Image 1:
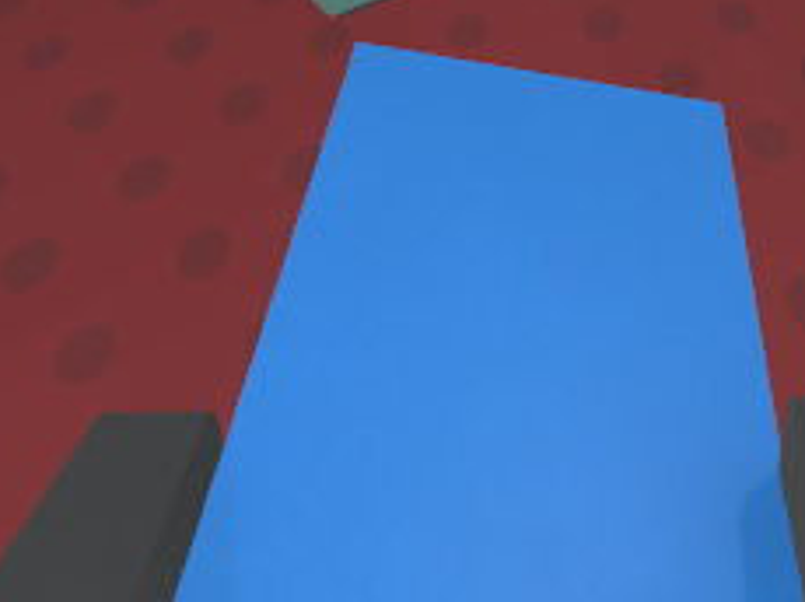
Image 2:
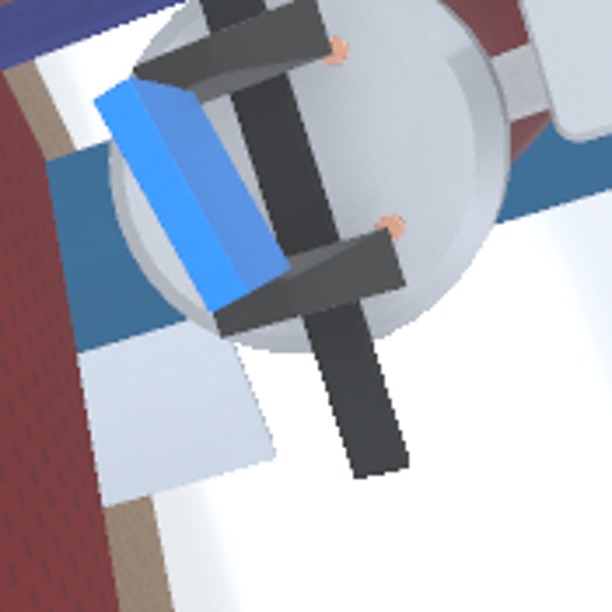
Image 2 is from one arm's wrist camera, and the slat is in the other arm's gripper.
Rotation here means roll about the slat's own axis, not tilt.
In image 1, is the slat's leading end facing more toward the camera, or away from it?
Away
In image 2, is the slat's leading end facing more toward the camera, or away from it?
Toward
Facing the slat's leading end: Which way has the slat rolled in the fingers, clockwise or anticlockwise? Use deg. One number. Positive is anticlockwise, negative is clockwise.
11
